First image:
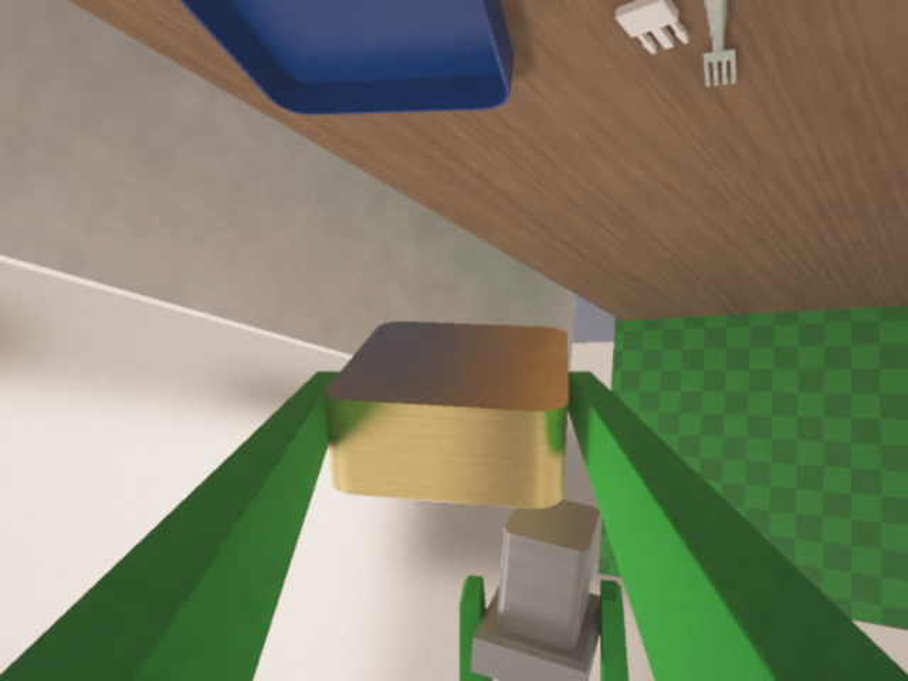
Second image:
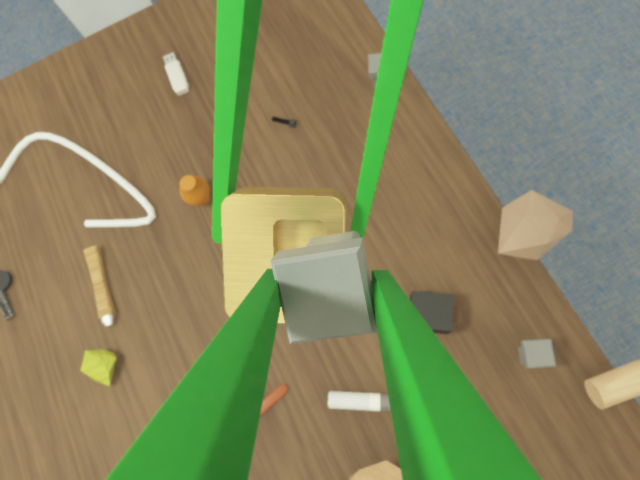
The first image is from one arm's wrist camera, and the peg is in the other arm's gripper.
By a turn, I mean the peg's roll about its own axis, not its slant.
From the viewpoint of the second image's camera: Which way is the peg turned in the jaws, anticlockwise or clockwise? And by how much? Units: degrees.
12 degrees anticlockwise
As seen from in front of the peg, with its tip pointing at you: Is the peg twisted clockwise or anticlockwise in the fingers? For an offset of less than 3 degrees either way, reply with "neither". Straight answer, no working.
clockwise
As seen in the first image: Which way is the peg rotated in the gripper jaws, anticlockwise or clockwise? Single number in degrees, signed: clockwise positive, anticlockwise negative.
+12
